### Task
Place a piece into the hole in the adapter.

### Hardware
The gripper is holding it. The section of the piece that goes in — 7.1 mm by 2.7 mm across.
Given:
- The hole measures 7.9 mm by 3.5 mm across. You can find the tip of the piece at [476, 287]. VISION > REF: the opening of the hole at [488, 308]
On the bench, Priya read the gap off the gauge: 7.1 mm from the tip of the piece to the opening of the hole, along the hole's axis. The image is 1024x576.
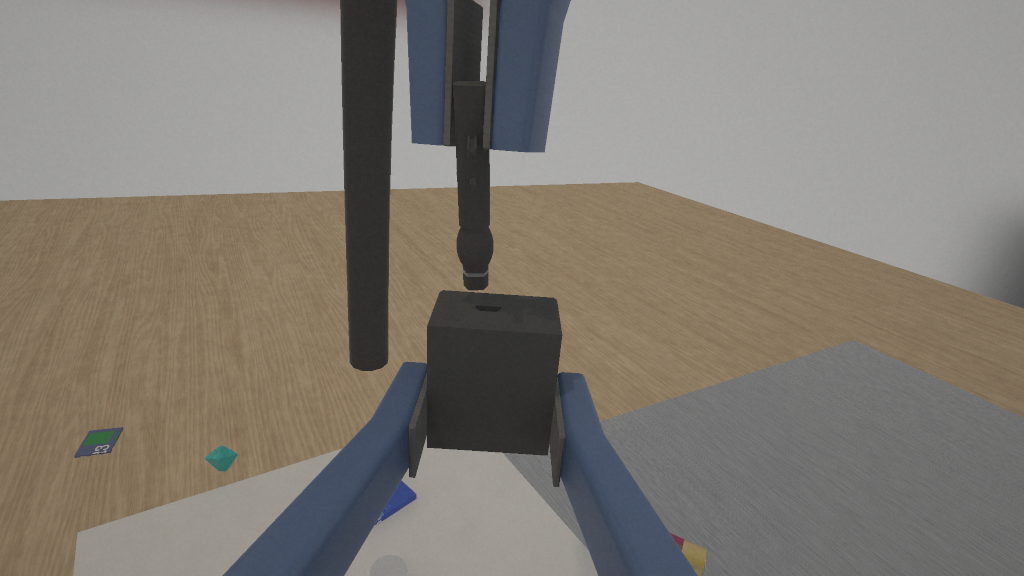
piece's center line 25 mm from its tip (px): [474, 205]
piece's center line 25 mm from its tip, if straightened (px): [479, 200]
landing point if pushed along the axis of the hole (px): [475, 310]
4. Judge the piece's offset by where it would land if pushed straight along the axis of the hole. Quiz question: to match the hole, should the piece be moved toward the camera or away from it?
Away from it
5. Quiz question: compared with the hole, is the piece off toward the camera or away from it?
Toward it
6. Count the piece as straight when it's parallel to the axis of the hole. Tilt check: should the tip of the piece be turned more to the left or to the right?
left
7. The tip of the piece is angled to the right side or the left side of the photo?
It is angled to the right side.
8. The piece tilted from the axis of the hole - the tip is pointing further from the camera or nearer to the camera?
further
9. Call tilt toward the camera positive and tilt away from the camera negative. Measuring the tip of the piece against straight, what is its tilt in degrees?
-10.1°
